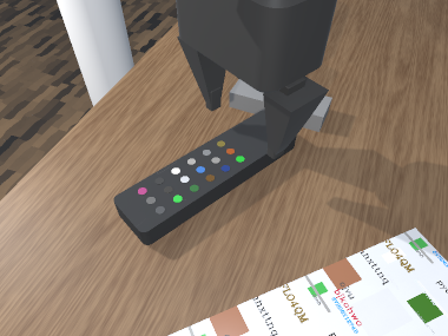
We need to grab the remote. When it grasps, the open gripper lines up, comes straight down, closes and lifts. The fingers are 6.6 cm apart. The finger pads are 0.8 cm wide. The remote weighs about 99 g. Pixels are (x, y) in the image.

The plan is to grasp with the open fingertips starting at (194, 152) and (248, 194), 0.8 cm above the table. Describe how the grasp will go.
It's held firmly, and lifts cleanly.
